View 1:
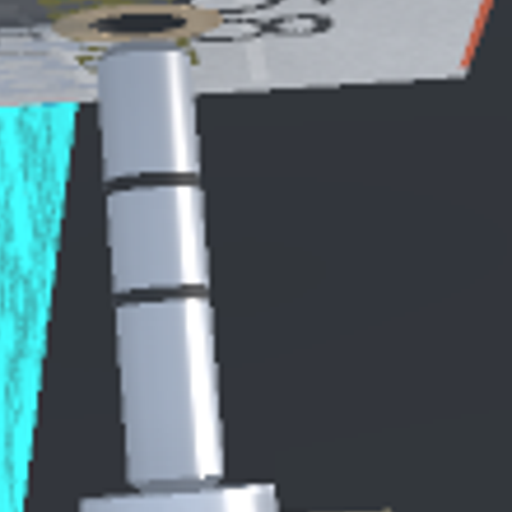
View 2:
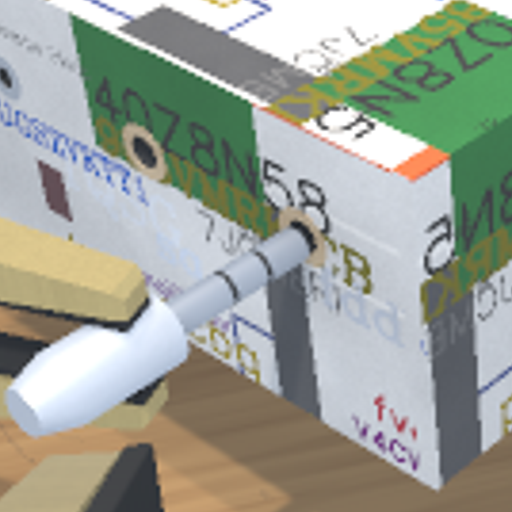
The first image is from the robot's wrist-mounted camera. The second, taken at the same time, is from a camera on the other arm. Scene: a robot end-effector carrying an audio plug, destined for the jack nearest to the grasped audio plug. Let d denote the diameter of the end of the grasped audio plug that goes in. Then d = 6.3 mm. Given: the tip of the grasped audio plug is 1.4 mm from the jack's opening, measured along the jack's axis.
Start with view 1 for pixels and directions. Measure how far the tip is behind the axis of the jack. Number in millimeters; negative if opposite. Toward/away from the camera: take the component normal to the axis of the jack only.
0.7
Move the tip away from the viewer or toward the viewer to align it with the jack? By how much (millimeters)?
0.7 mm toward
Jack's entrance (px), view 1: (138,23)
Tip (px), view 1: (142,46)
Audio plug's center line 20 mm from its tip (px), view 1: (165,342)
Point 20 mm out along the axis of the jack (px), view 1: (155,321)
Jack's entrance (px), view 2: (302,237)
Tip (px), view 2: (299,241)
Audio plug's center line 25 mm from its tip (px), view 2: (185,312)
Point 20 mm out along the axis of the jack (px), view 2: (213,294)
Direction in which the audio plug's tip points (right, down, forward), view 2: [0.63, -0.46, 0.63]
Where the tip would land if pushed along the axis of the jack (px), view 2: (305,237)
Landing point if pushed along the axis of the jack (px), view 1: (141,26)
